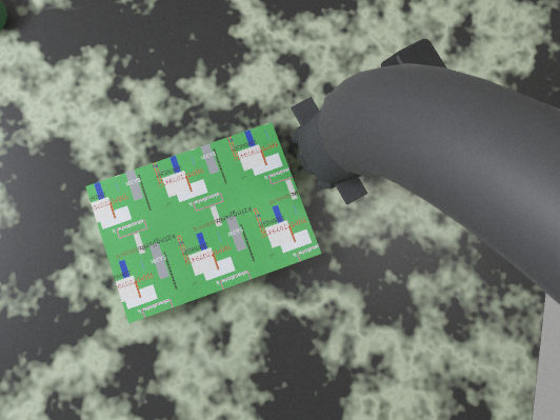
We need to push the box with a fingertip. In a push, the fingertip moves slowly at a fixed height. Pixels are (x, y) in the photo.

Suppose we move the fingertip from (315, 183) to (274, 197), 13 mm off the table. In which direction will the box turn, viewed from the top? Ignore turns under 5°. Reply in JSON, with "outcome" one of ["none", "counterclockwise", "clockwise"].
{"outcome": "none"}
